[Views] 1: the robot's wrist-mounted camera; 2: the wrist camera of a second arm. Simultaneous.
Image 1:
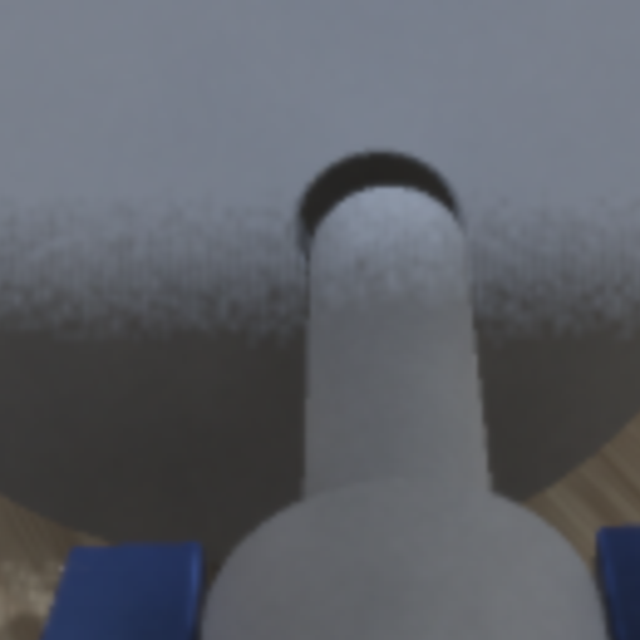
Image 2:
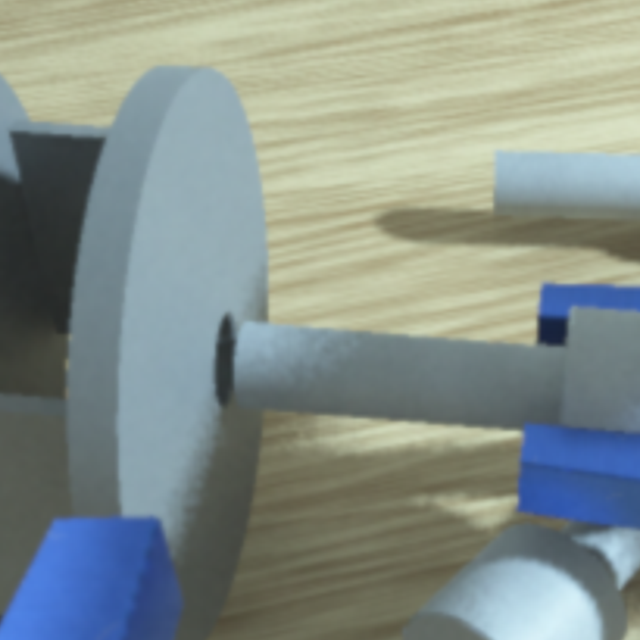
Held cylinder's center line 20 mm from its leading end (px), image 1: [392, 391]
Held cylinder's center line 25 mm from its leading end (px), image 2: [410, 378]
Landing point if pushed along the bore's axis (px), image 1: [387, 244]
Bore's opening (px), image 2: [226, 360]
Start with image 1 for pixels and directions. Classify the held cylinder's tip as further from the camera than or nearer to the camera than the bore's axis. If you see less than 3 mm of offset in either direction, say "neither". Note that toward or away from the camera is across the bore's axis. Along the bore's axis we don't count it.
neither
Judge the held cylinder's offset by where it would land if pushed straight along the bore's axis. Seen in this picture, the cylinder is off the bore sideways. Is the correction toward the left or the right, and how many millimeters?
Toward the left, 0.8 mm
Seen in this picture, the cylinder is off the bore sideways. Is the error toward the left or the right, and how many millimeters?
Toward the right, 0.8 mm
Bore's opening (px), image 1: [377, 231]
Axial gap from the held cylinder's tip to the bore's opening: 0.24 cm
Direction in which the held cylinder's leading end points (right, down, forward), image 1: [0.02, -0.66, 0.75]
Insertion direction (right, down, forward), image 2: [-0.99, -0.09, 0.05]
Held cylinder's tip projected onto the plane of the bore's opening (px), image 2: [228, 363]
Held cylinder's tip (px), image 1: [388, 258]
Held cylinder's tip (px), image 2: [244, 365]
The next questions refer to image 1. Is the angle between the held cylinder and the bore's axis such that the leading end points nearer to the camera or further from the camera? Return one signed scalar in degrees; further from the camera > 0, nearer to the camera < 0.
0
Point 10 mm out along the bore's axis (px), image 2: [293, 365]
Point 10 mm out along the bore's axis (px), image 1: [379, 292]
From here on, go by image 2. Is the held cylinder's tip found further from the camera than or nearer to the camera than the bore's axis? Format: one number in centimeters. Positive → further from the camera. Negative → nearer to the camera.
0.14
